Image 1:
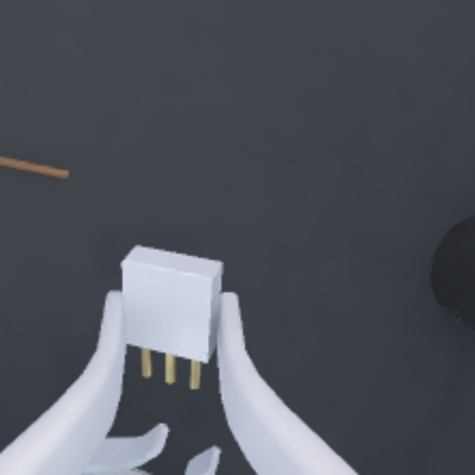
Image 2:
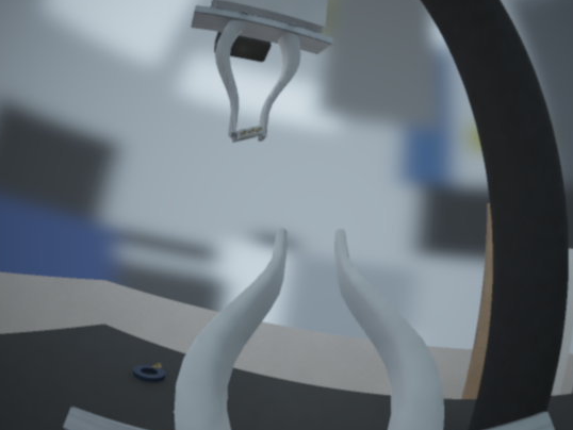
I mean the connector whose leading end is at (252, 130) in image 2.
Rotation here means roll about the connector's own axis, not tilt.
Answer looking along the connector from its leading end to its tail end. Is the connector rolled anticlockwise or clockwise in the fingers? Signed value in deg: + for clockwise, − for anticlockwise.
-20

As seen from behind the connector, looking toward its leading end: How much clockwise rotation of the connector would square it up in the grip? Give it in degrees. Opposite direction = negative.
-20

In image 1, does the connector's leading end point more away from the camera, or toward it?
away
